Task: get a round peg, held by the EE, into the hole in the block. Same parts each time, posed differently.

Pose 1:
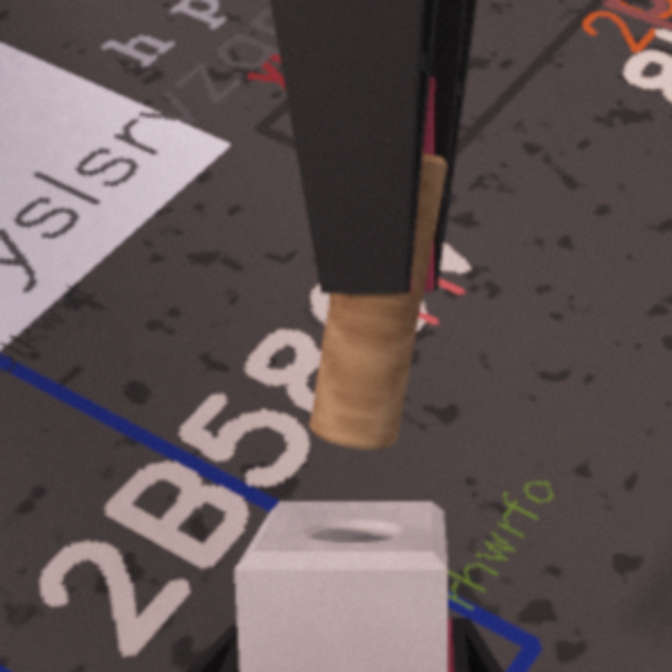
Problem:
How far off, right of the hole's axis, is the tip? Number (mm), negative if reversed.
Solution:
0
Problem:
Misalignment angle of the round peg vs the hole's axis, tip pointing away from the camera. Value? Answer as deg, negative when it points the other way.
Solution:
5
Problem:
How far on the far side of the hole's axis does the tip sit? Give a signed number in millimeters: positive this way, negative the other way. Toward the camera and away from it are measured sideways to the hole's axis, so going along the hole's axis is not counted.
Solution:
2

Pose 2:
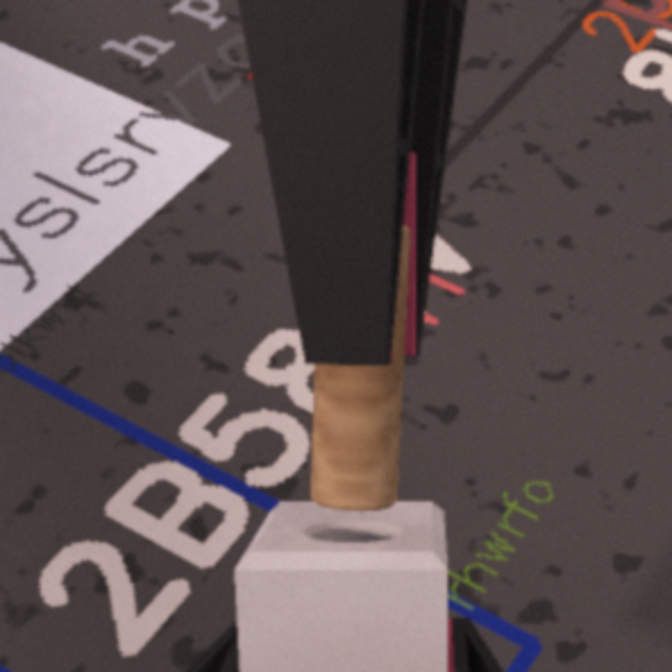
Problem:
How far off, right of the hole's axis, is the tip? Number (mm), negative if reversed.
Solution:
0
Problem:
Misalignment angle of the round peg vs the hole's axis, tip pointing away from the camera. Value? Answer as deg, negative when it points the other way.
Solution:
-1
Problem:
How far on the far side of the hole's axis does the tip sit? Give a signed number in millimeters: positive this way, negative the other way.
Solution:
3

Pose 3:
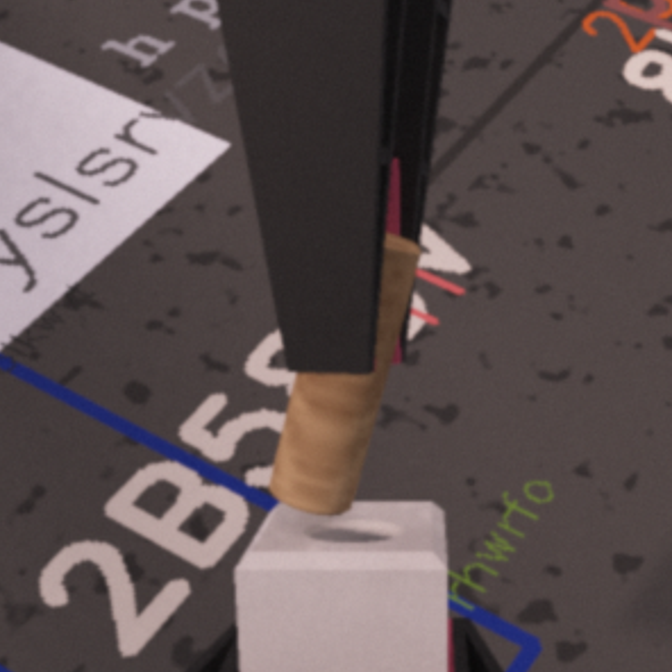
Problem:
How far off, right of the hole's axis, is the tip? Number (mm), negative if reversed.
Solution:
-6
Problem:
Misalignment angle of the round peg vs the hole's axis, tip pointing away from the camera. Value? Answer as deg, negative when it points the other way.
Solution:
8
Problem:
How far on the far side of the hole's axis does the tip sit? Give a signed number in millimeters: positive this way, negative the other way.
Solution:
5

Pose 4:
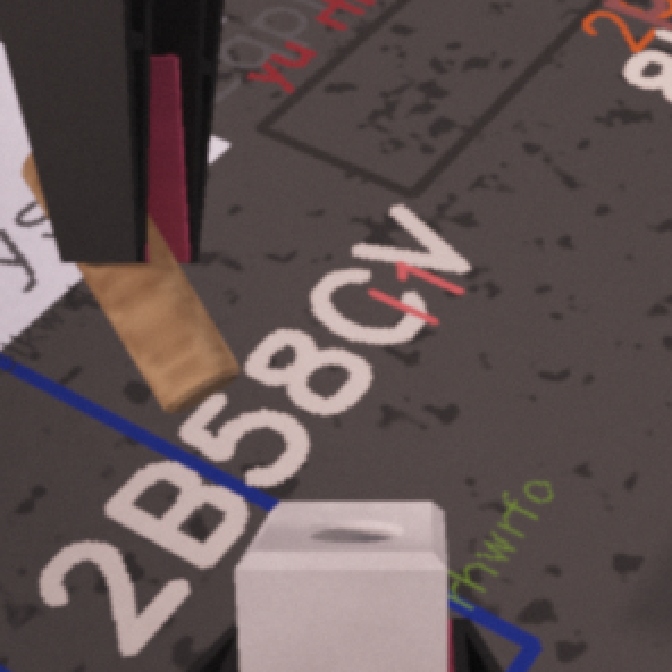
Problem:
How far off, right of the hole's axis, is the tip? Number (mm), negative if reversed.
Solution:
-19
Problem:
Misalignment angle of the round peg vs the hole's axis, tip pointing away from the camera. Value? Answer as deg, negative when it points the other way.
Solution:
-13
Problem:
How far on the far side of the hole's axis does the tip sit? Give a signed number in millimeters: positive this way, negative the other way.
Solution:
8
